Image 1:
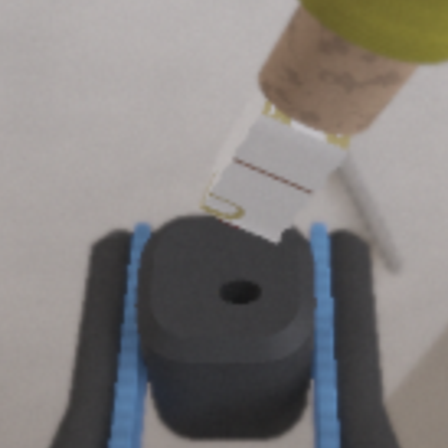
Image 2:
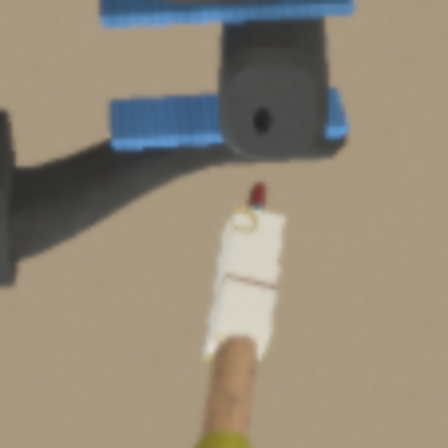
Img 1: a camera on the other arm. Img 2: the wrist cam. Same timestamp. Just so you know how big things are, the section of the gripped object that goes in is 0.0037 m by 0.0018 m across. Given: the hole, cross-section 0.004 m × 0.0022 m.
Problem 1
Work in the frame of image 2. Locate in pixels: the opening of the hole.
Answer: [262, 120]

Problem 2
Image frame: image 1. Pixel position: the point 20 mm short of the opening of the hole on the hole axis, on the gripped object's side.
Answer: [235, 179]

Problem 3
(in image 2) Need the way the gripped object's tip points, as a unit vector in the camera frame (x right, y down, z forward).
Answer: [0.12, -0.79, 0.61]

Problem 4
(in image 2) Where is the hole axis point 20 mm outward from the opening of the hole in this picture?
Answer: [261, 220]

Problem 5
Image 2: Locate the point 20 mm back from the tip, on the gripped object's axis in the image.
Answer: [237, 341]

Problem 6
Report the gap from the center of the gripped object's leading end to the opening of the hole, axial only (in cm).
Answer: 1.5

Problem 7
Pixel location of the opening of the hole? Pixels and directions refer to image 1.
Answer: [240, 292]

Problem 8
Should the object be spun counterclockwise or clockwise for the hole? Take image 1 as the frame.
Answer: Counterclockwise

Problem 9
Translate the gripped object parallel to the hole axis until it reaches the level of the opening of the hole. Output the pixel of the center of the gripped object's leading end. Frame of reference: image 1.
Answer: [236, 296]

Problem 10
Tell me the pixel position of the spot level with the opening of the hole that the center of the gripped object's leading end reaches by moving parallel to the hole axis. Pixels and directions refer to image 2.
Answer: [259, 118]

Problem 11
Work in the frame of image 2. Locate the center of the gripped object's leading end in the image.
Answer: [258, 190]

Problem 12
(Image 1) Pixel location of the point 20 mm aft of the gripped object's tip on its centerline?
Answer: [308, 106]

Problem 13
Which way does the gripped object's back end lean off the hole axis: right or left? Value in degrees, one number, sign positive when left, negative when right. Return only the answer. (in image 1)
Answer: -16

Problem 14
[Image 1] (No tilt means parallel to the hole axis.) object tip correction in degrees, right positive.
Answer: 16

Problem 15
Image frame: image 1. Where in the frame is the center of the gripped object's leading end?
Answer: [232, 216]

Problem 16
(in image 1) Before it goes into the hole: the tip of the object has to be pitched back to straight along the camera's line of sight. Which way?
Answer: Toward the lens

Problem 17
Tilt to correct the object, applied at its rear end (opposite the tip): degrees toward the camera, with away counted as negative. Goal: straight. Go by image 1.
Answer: -7°
